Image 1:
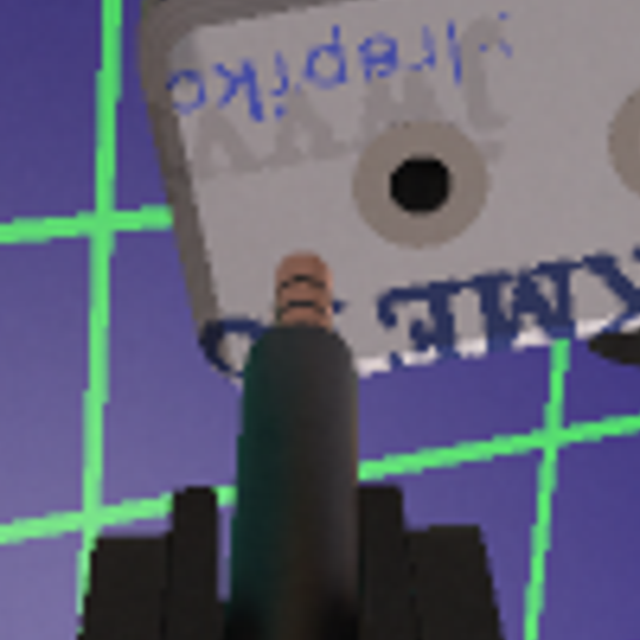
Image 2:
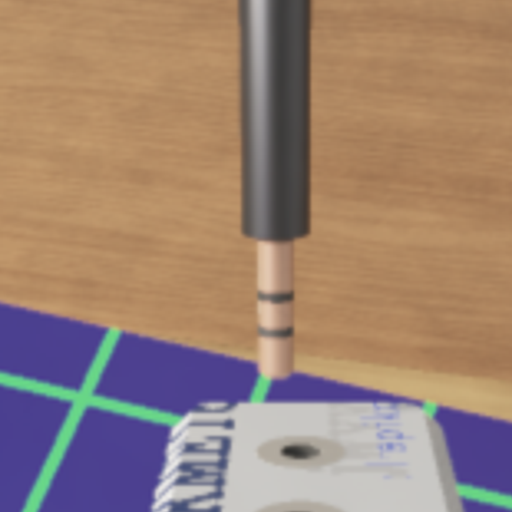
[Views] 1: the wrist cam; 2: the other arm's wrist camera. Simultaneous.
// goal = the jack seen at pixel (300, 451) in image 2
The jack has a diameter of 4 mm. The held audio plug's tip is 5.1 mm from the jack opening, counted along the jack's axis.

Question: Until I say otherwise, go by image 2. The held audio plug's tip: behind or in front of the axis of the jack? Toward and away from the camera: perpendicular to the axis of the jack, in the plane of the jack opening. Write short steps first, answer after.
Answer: Image 2: tip at (276, 375), jack at (300, 451)
Image 1: tip at (303, 274), jack at (420, 185)
Let g be the gap along the axis, d the offset away from image 2's camera, and s the offset to the right in image 2
s ≈ -2.3 mm
In image 2 it looks 7.6 mm out along the axis: 0.93 g + 0.36 d = 7.6
In image 1 it looks -8.0 mm across the axis (right is positive): -1.0 d - 0.03 s = -8.0
Solving: g = 5.0 mm, d = 8.1 mm
Answer: Behind
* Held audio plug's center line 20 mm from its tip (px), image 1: (298, 420)
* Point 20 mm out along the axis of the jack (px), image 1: (440, 318)
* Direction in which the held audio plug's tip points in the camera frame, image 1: [0.03, -0.49, 0.87]
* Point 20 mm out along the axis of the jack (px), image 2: (300, 243)
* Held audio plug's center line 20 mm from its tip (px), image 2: (275, 169)
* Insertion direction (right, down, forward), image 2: [0.00, 0.90, 0.43]
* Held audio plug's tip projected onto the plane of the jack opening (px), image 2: (277, 423)
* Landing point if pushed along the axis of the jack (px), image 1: (302, 242)
